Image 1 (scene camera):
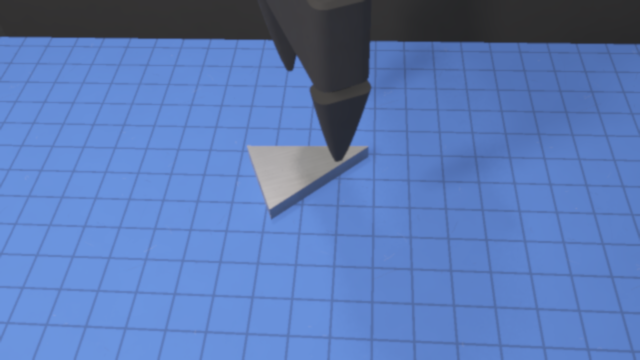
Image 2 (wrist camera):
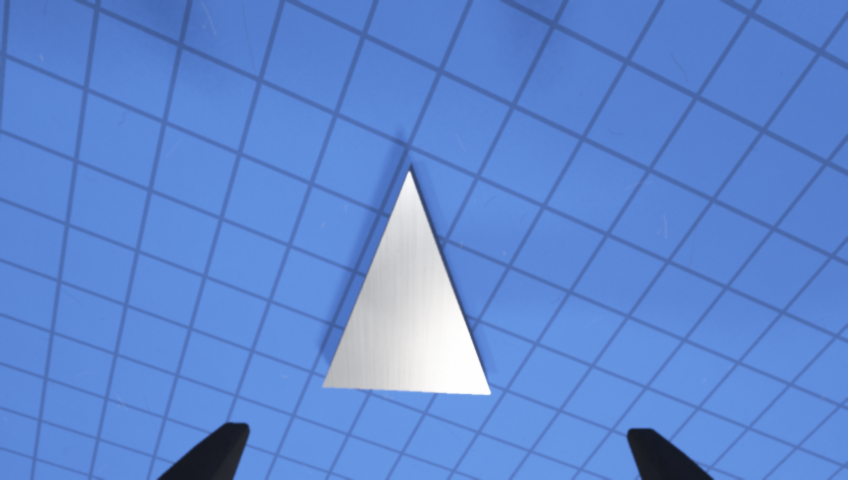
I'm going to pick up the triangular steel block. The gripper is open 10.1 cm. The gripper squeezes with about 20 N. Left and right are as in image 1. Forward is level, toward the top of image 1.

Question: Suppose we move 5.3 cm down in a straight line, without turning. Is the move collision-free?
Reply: Yes.
